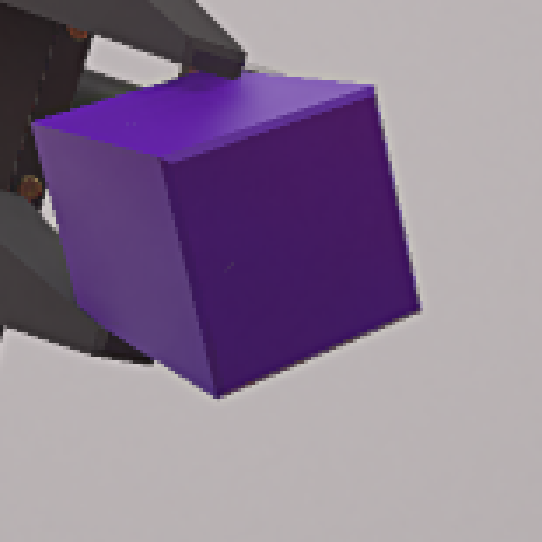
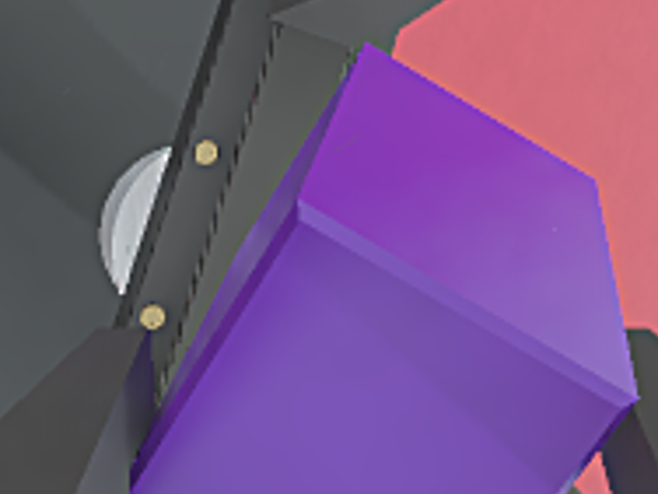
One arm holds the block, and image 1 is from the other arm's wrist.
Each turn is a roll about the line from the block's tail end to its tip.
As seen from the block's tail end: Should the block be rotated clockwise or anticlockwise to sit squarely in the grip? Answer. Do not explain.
Anticlockwise
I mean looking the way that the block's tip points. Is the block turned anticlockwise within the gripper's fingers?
No
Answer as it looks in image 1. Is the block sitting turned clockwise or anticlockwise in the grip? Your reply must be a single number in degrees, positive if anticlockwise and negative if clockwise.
30
